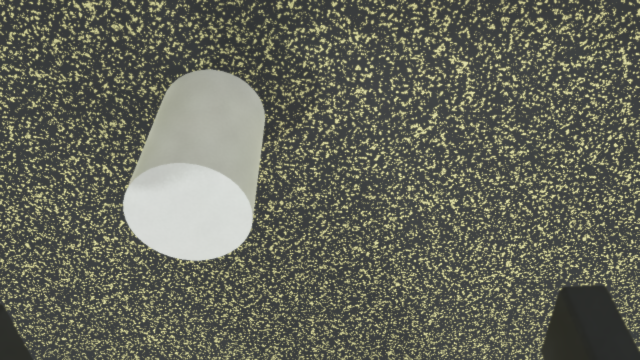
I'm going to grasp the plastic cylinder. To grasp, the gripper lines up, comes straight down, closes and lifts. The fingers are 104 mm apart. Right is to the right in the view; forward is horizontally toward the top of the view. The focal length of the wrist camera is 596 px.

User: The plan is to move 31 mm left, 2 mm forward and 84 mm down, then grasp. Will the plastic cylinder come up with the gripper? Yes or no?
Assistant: Yes

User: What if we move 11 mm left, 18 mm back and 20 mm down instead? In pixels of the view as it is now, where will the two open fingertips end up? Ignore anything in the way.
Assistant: (29, 316) and (459, 304)

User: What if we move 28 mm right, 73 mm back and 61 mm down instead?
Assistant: (231, 324) and (526, 315)

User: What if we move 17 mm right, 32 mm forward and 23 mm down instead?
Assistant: (105, 136) and (639, 117)
